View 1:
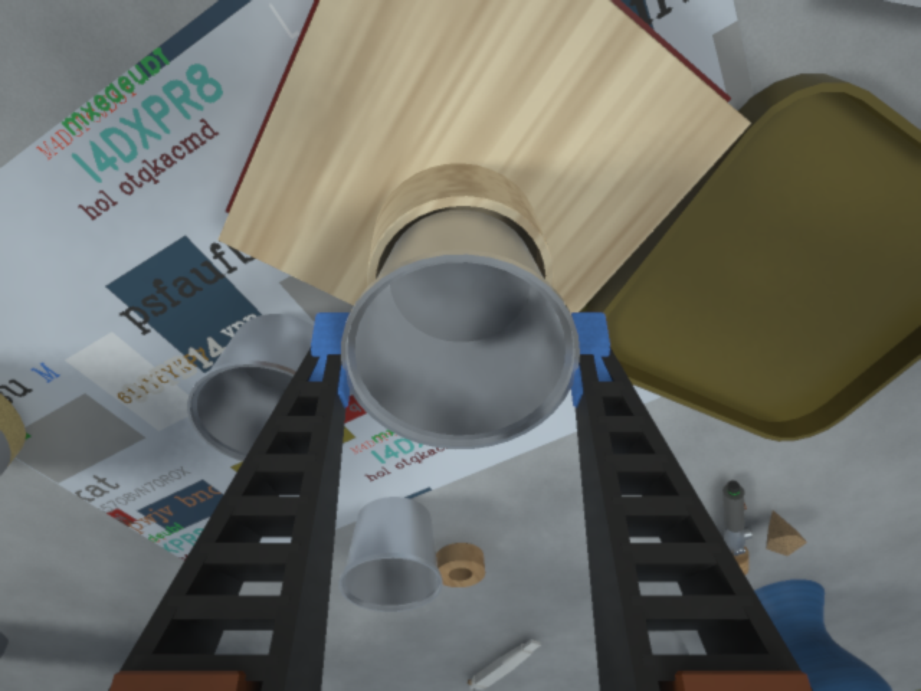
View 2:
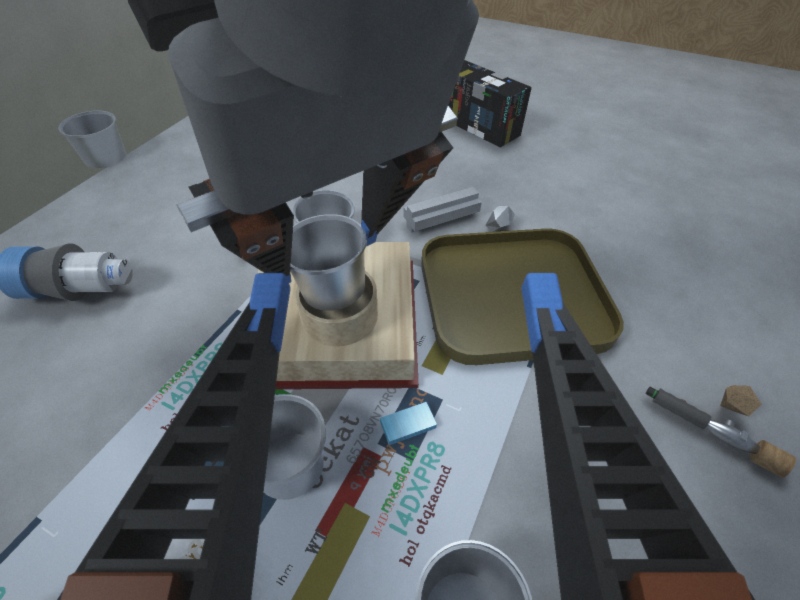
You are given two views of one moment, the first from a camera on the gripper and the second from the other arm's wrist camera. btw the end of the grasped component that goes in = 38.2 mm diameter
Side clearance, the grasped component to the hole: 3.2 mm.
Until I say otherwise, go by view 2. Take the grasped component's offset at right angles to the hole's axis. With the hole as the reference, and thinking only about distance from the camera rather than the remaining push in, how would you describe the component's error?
Further from the camera than the target
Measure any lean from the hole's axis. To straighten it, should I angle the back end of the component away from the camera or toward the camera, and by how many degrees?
Toward the camera, 2 degrees
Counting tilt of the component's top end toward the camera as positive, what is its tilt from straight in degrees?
-2°
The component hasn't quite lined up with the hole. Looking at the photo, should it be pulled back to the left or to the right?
It should be pulled back to the right.
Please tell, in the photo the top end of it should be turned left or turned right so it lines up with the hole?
right
